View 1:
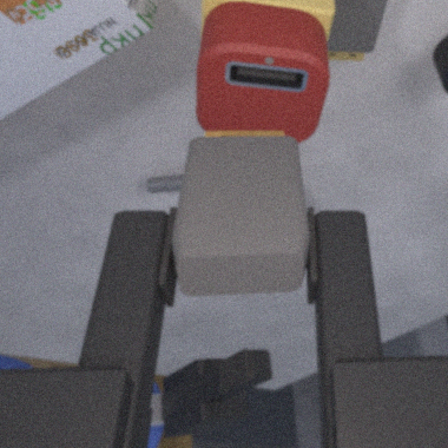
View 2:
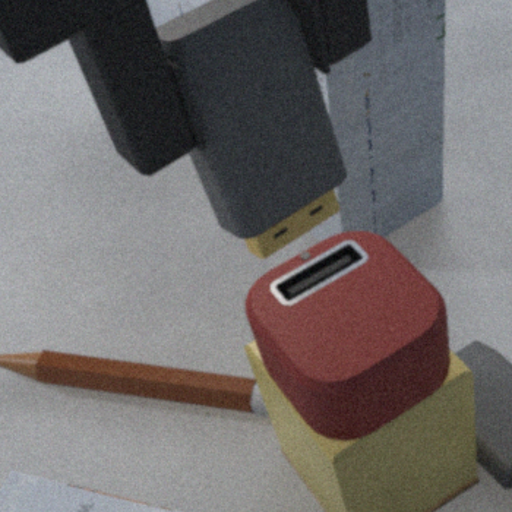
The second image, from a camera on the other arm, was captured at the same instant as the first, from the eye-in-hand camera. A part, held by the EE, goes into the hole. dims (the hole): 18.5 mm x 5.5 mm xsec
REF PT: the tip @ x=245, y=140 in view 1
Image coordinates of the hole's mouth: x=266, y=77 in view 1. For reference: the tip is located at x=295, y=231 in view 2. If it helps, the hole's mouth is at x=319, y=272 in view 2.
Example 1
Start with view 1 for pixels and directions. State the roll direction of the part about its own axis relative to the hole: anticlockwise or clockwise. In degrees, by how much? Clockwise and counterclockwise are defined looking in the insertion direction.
7° anticlockwise

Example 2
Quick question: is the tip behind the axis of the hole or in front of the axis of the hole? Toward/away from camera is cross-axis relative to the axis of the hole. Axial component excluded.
behind

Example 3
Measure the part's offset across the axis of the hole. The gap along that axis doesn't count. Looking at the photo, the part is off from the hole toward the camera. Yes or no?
No

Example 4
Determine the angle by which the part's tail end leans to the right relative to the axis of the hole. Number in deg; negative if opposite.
+1

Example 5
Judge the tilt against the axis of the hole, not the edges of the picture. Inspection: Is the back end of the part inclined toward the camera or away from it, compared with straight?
The back end is inclined 15° toward the camera.
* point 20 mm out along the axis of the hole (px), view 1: x=265, y=135
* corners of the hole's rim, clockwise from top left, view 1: x=230, y=64, x=304, y=73, x=301, y=89, x=229, y=81
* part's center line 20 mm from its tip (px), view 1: x=243, y=193
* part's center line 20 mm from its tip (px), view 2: x=260, y=135
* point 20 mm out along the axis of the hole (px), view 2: x=302, y=202
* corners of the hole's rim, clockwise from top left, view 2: x=273, y=286, x=349, y=243, x=364, y=258, x=287, y=302
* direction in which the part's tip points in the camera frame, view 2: [0.24, 0.76, 0.61]
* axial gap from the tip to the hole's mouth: 18.4 mm
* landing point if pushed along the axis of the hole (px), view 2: x=311, y=294
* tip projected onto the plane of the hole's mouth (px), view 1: x=248, y=86
